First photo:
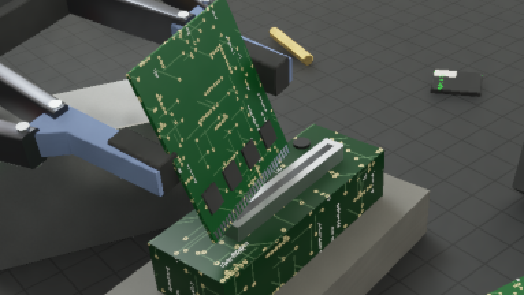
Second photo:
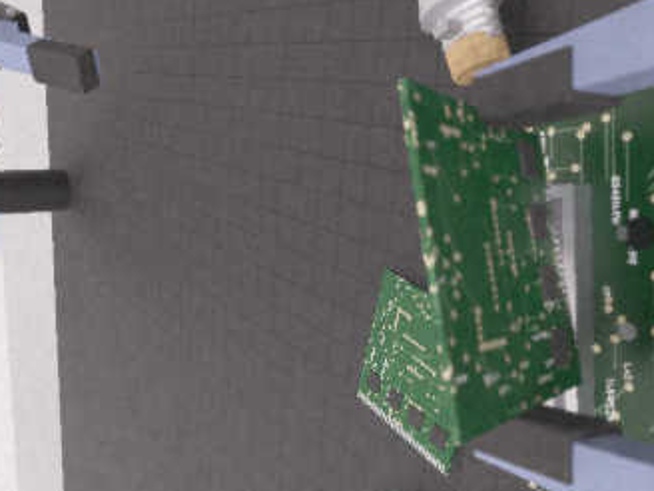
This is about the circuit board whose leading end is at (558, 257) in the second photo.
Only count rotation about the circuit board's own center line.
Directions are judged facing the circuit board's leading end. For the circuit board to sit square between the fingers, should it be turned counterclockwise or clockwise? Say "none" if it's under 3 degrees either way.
counterclockwise
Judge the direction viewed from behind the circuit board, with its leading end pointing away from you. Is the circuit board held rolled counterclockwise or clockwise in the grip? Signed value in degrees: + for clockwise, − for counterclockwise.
-9.3
